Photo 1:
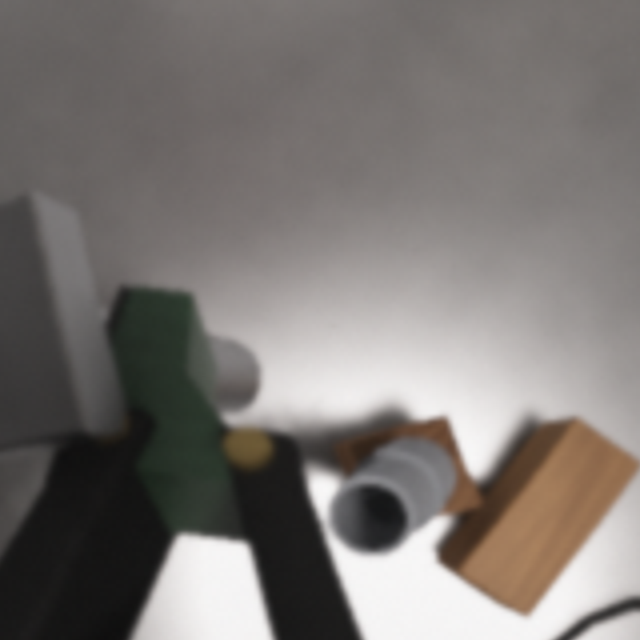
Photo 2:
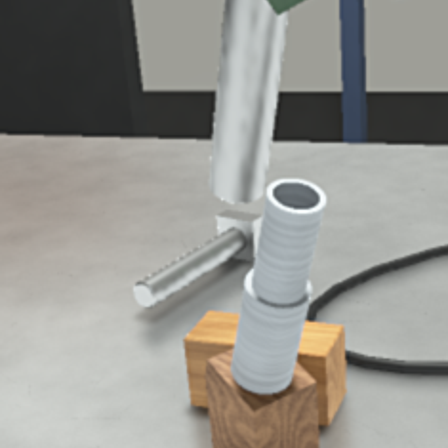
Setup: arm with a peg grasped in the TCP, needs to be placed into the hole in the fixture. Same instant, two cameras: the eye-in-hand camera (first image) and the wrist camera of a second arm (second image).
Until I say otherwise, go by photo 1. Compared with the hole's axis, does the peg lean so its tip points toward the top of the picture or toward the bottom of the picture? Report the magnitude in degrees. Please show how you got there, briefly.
Tip at x=226, y=376
50 mm back along its center line: x=117, y=363
If it were straight, that would be at x=121, y=376
The difference has a component of 12.5 px toward the top of the picture
At about 6.89 px/mm, that's 12.5 / 6.89 = 1.8 mm
Its back end leans asin(1.8 / 50) = 2° that way, so its tip points toward the bottom of the picture
Answer: 2 degrees down
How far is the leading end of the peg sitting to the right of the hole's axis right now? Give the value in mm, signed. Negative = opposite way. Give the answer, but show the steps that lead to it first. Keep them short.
Tip at x=226, y=376, hole at x=370, y=517
Gap along the axis ≈ 20.8 mm
Pushed straight in, it lands at x=256, y=375
Its miss has a component of 118.3 px left
Scale that way ≈ 4.92 px/mm
Offset = 118.3 / 4.92 = 24.0 mm
Answer: -24.0
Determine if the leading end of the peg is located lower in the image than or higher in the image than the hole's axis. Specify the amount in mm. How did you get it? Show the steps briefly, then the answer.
Tip at x=226, y=376, hole at x=370, y=517
Gap along the axis ≈ 20.8 mm
Pushed straight in, it lands at x=256, y=375
Its miss has a component of 131.7 px toward the top of the picture
Scale that way ≈ 4.66 px/mm
Offset = 131.7 / 4.66 = 28.3 mm
Answer: 28.3 mm higher
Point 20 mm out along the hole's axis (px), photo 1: x=353, y=534
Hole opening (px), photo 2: x=296, y=195
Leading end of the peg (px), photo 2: x=236, y=189
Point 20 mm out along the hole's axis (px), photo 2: x=307, y=138
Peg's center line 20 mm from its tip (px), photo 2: x=243, y=122
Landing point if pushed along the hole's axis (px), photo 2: x=227, y=252
